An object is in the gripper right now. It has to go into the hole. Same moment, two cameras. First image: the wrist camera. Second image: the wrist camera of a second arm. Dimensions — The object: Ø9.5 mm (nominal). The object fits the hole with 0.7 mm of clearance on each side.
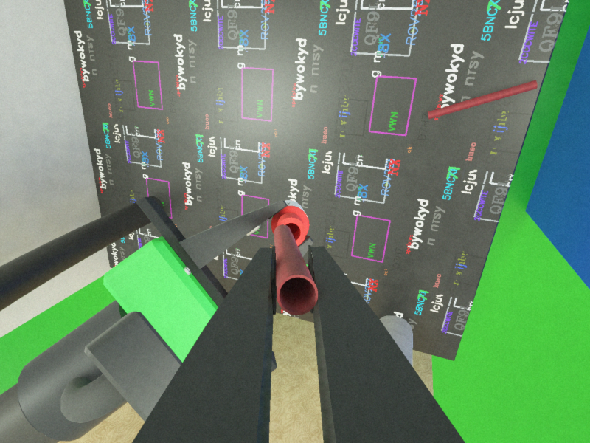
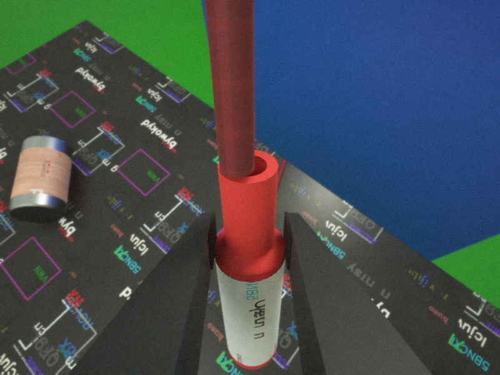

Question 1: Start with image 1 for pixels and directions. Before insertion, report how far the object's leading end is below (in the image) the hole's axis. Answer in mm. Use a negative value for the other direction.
0.0

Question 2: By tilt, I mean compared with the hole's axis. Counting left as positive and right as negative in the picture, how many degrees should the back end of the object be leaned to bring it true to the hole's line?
2°

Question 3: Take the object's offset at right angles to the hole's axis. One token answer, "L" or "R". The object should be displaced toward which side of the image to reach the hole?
R

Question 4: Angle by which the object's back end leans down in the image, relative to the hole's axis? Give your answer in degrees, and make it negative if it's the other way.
-1
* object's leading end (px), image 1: (282, 232)
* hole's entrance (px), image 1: (291, 232)
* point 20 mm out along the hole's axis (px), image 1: (291, 238)
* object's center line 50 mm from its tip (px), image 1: (286, 247)
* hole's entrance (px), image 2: (247, 165)
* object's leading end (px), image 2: (237, 167)
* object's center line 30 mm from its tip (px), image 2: (231, 45)
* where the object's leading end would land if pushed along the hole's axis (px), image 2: (237, 173)
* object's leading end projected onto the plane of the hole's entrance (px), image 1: (282, 232)

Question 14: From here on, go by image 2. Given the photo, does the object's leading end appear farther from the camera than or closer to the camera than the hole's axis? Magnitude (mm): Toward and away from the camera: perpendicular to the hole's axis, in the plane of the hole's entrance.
closer, 3.8 mm

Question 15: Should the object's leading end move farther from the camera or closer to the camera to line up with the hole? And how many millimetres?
farther, 3.8 mm

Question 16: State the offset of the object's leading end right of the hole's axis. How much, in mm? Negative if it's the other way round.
-3.0

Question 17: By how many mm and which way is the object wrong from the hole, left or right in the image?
3.0 mm left
